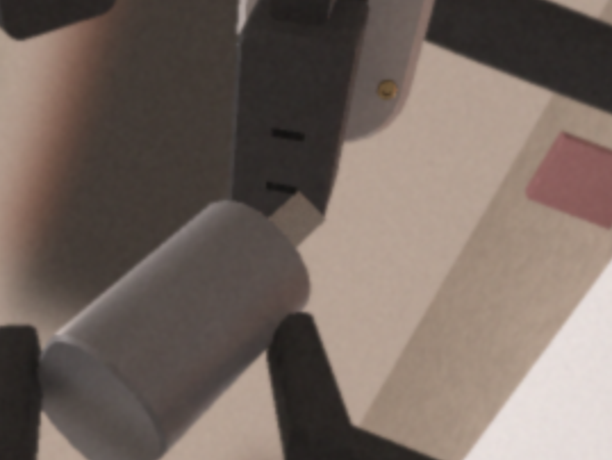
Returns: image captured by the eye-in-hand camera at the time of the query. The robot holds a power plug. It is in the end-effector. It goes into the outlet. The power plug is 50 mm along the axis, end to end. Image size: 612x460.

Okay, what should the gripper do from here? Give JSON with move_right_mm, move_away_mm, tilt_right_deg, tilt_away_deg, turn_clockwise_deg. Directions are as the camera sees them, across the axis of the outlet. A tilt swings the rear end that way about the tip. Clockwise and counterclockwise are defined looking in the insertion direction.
{"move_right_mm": -5.5, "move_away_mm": 10.4, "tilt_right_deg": 21, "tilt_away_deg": -4, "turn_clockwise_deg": -27}
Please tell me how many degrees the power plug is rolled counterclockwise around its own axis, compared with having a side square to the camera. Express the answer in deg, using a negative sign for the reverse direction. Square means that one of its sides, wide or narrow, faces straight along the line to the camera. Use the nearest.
+3
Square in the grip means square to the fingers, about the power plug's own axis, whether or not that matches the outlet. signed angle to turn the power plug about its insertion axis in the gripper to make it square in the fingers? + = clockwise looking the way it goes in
-26°
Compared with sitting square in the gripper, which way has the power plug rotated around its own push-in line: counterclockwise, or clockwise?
It has rotated clockwise, by 26 degrees.
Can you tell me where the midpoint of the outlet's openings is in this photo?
(284, 162)
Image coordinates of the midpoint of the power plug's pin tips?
(292, 227)
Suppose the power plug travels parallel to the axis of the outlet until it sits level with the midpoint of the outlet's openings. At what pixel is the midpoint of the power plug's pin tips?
(326, 127)
